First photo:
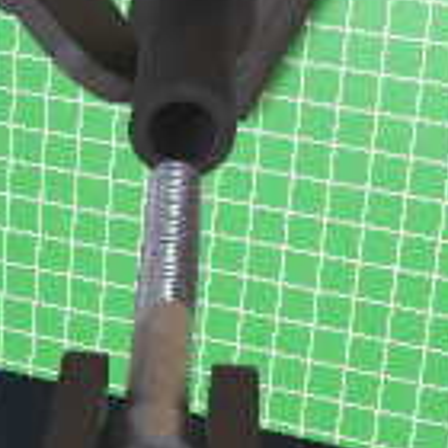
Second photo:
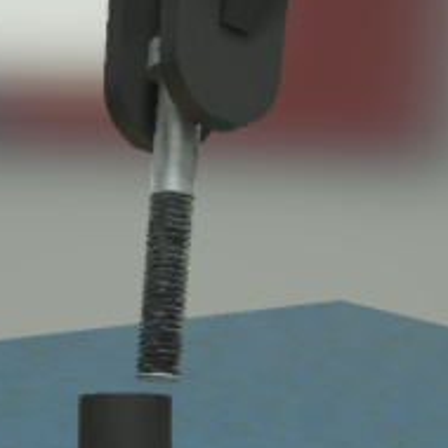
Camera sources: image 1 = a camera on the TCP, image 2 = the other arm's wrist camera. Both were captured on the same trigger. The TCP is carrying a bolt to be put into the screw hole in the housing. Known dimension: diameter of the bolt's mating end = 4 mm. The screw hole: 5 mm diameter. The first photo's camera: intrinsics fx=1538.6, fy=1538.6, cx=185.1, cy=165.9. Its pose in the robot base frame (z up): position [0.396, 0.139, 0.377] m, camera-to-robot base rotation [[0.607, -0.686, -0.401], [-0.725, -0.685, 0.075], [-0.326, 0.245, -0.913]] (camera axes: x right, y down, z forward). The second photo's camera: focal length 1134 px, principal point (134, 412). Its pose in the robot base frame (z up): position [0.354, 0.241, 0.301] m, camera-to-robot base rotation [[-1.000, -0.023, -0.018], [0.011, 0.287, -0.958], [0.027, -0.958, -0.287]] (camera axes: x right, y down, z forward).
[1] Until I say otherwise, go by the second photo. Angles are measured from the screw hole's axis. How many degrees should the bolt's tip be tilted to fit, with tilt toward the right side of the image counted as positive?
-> 4°
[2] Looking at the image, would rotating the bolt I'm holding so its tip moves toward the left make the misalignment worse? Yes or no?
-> Yes
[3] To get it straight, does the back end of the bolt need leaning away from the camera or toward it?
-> Toward the camera
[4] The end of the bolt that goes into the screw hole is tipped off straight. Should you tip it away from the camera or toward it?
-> away
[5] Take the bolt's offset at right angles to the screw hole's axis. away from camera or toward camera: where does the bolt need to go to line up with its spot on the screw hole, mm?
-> toward camera, 2 mm
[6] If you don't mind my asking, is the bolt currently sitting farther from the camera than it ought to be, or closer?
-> farther
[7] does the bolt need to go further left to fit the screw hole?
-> yes
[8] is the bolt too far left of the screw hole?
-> no
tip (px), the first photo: (176, 181)
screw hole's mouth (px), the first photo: (182, 131)
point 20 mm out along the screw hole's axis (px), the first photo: (169, 277)
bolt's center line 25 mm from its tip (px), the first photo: (155, 416)
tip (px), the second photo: (157, 379)
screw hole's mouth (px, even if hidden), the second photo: (125, 396)
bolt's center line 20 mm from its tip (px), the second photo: (175, 155)
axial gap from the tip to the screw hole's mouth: 2 mm
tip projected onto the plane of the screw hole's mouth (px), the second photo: (157, 398)
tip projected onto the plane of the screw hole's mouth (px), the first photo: (177, 171)
